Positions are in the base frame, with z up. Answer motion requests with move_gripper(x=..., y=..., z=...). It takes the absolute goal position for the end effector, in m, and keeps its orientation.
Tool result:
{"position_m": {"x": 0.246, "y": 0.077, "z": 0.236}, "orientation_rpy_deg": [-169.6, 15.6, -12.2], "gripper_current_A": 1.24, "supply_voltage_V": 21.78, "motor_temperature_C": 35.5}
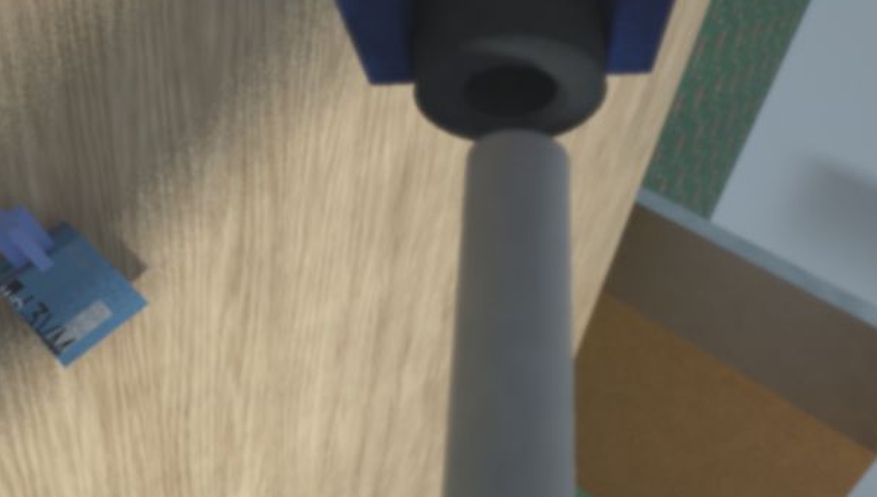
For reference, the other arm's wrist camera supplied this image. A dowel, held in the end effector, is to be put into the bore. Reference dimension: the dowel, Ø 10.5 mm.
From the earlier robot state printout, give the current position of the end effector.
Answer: {"x": 0.246, "y": 0.077, "z": 0.236}
